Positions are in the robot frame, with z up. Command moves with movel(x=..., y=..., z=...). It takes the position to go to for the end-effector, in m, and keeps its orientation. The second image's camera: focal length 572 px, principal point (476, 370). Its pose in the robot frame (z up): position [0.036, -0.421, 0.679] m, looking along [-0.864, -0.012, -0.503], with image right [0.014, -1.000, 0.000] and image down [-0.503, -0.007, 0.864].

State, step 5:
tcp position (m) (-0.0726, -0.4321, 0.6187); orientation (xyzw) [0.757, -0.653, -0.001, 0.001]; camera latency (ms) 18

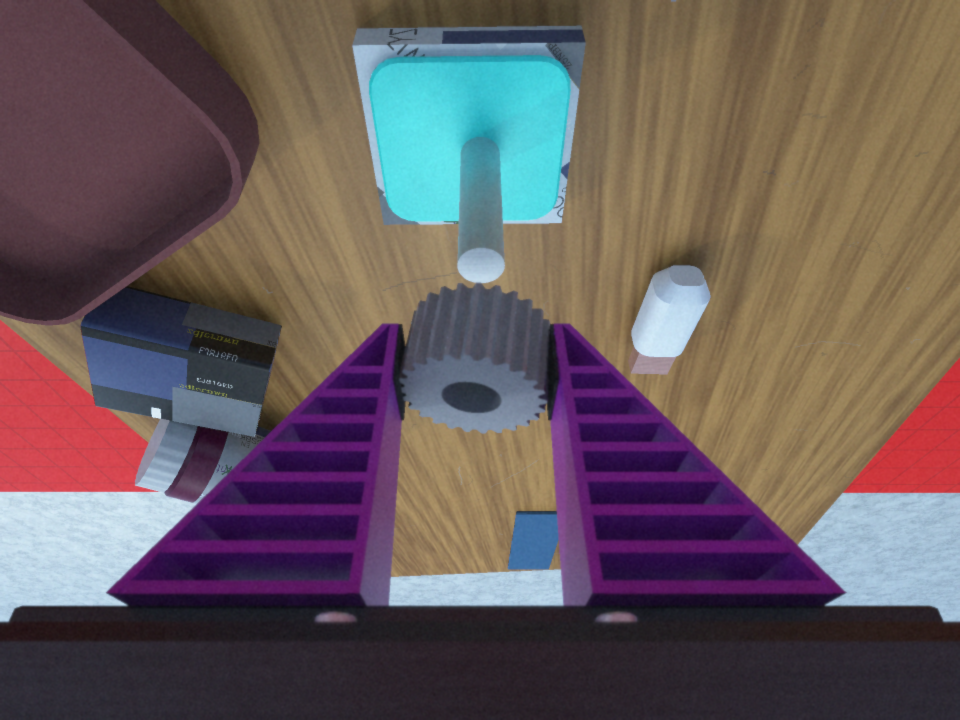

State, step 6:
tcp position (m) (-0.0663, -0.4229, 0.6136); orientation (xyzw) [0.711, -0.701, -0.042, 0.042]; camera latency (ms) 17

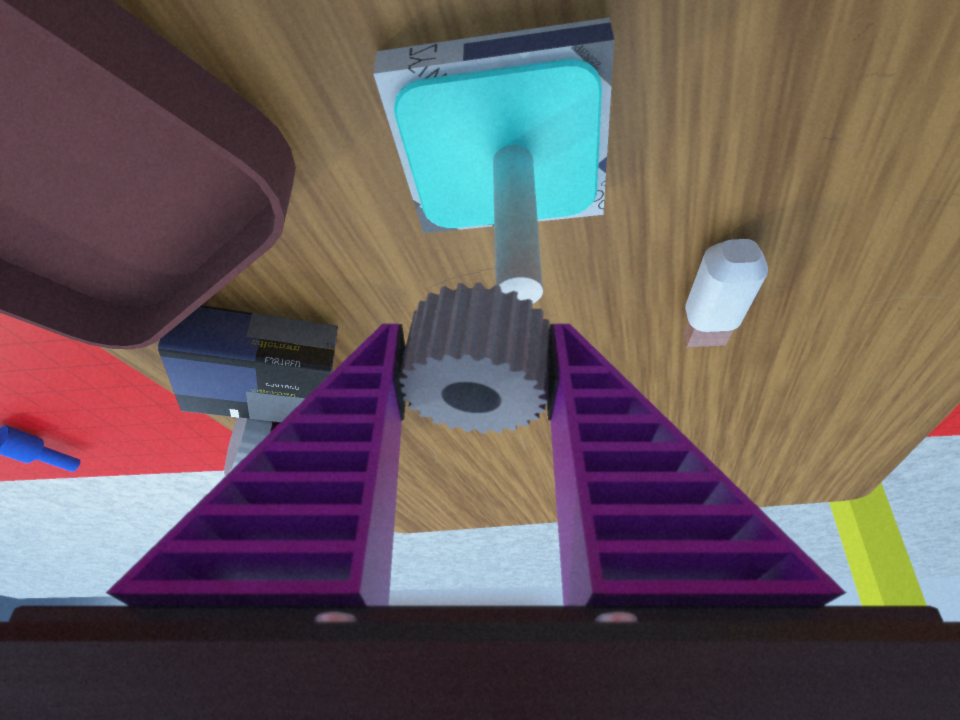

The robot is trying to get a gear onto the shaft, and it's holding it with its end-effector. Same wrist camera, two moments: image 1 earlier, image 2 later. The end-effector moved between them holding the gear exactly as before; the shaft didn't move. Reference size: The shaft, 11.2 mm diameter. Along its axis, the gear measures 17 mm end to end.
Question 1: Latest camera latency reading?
17 ms
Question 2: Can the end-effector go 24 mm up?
movel(x=-0.0663, y=-0.4229, z=0.6376)
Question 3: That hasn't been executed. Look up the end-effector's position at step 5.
(-0.0726, -0.4321, 0.6187)
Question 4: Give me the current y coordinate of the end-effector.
-0.4229 m
